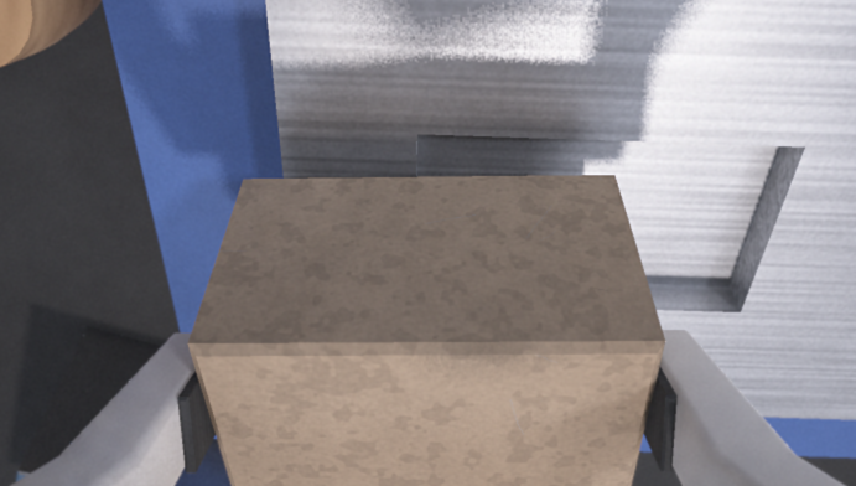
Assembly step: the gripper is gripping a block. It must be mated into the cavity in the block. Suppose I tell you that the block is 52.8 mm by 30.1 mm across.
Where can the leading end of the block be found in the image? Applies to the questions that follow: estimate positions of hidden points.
(430, 252)

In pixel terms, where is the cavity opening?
(592, 231)

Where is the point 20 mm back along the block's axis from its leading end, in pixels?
(428, 350)

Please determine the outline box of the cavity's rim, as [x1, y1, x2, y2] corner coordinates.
[412, 134, 805, 312]

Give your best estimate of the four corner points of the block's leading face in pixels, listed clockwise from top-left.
(252, 180), (606, 176), (586, 315), (279, 317)

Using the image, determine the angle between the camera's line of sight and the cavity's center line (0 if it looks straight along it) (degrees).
41

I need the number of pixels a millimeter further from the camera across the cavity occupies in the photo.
4.7

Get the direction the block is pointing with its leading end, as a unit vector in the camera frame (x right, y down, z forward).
[0.01, -0.61, 0.79]

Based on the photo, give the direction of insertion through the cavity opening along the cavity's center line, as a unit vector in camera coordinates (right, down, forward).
[0.01, -0.61, 0.79]

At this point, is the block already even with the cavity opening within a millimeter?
no

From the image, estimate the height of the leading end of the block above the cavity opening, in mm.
6.1

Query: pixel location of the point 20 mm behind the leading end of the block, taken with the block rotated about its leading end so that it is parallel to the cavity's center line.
(428, 350)

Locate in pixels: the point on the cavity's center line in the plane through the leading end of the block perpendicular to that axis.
(599, 256)

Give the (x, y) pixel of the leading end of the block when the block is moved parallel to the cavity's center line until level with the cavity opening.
(430, 227)

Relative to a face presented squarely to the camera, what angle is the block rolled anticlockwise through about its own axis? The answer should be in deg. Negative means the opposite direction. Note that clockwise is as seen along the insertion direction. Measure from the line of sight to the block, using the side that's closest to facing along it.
2

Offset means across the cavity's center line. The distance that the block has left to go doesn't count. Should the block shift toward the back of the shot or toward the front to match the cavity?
Toward the back

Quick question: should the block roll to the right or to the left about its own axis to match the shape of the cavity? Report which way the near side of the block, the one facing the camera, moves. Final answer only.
right

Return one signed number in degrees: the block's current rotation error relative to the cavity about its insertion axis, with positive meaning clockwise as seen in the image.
-3

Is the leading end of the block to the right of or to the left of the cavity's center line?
left

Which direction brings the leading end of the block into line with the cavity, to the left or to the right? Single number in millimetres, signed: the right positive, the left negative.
25.7

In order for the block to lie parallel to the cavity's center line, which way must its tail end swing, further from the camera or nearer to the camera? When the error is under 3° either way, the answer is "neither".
neither

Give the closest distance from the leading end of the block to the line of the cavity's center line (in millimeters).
26.1
